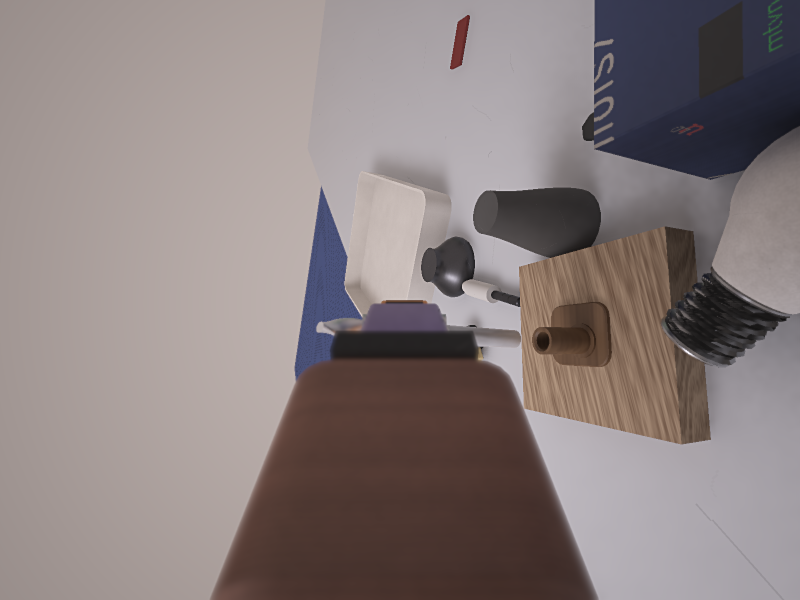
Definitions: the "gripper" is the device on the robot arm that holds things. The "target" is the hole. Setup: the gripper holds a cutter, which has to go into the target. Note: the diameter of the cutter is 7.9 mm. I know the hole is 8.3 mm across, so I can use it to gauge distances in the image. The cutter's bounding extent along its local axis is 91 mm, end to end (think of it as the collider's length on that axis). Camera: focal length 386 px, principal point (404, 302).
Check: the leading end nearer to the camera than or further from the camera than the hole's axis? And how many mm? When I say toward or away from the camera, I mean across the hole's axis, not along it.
Further, 1 mm
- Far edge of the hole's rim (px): (535, 340)
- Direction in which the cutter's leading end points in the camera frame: [0.87, 0.09, 0.49]
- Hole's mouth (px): (541, 340)

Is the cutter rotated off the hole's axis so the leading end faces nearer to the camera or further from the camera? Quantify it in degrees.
Further, 6.8 deg

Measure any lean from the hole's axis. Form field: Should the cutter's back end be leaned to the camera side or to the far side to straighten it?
The back end should be leaned 6.8° to the far side.
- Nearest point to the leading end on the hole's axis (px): (517, 340)
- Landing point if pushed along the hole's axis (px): (539, 339)

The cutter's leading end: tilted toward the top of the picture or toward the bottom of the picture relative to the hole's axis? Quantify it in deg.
Down, 2.4 deg

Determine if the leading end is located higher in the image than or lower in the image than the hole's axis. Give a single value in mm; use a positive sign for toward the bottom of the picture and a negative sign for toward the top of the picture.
-1

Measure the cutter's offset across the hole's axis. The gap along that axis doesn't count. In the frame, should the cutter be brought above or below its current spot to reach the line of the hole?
Below
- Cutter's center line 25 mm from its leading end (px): (472, 336)
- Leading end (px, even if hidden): (515, 339)
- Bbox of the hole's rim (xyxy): [535, 331, 548, 349]

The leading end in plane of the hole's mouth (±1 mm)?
No
